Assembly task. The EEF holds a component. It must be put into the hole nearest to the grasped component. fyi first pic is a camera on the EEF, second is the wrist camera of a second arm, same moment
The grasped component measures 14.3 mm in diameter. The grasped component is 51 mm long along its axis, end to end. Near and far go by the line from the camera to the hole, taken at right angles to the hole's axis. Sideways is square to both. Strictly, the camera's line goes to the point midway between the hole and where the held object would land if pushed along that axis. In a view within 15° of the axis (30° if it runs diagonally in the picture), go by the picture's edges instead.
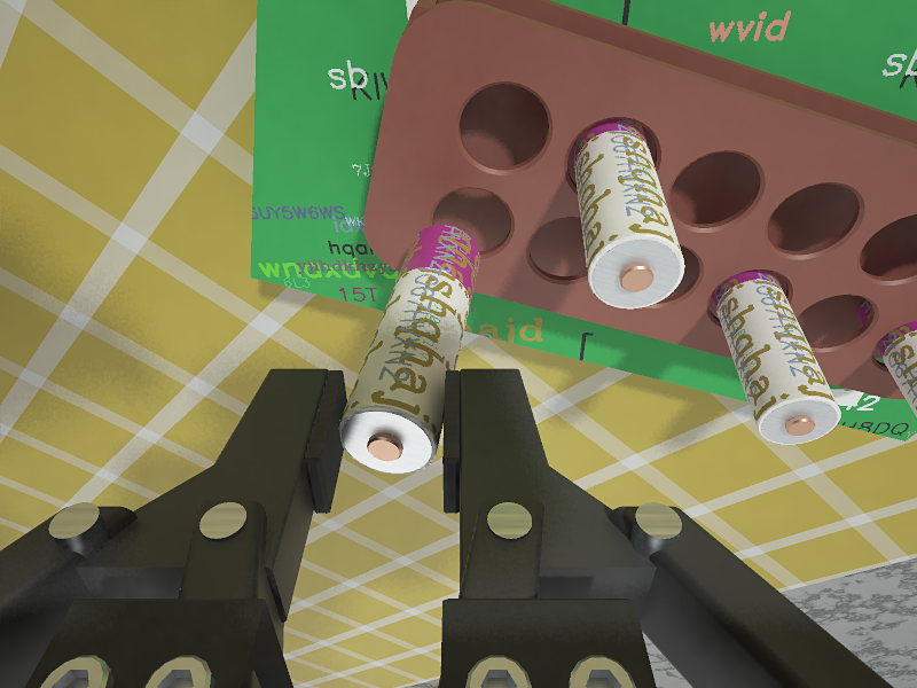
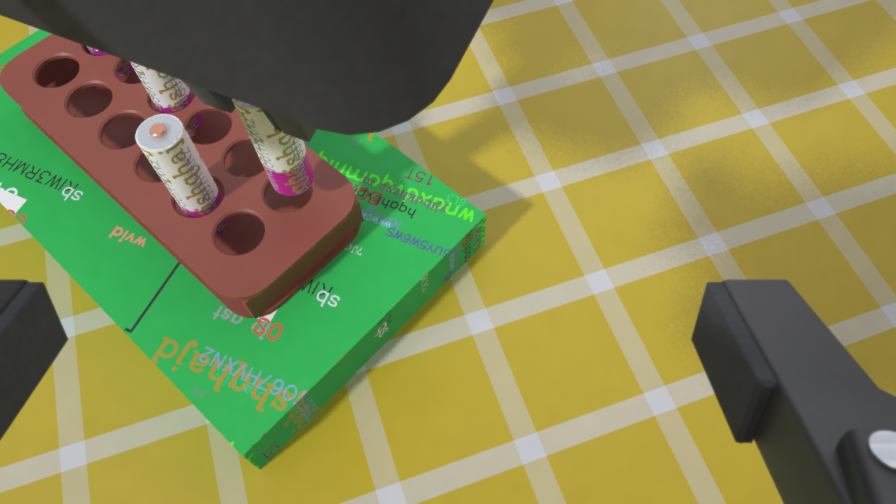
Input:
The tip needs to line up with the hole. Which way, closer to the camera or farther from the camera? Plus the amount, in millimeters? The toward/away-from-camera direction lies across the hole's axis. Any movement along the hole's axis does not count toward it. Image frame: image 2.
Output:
3.6 mm farther
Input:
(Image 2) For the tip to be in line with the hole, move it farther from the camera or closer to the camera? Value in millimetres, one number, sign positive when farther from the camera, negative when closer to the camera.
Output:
3.6
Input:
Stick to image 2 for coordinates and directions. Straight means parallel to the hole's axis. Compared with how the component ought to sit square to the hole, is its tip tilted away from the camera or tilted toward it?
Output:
Away from the camera
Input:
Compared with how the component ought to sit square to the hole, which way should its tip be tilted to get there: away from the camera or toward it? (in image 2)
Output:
Toward it
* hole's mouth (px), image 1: [471, 225]
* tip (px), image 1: [445, 255]
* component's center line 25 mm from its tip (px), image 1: [421, 332]
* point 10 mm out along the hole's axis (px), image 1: [468, 253]
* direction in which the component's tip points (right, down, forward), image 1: [0.15, -0.64, 0.76]
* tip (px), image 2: [292, 177]
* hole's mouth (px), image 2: [288, 190]
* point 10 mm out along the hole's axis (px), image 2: [281, 174]
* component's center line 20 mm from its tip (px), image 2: [279, 145]
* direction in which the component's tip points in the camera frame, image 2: [-0.02, 0.39, 0.92]
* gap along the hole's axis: 11.0 mm
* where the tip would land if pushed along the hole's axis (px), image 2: [299, 195]
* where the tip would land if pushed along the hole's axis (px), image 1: [450, 224]
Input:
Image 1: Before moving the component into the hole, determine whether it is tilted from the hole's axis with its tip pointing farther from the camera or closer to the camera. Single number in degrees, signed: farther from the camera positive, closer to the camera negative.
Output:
4
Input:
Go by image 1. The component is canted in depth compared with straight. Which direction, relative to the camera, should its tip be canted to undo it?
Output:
Toward the camera
